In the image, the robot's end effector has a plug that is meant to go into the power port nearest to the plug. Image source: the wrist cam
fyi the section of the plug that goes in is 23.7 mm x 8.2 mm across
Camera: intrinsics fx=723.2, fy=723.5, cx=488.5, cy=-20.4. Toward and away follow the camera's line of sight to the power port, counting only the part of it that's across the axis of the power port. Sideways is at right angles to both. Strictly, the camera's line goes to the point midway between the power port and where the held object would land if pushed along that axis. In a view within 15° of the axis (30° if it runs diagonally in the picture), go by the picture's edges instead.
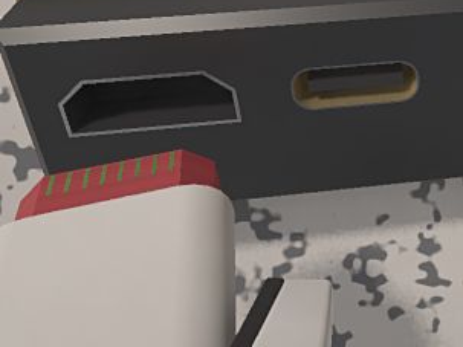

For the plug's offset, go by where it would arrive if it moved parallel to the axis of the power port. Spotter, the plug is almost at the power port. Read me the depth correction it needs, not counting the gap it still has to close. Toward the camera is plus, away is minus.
+1.7 mm
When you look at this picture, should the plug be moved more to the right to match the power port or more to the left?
left
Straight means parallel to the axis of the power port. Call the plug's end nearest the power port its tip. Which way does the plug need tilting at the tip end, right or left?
Right
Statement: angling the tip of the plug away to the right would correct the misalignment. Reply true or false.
true
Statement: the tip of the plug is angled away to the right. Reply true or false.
false
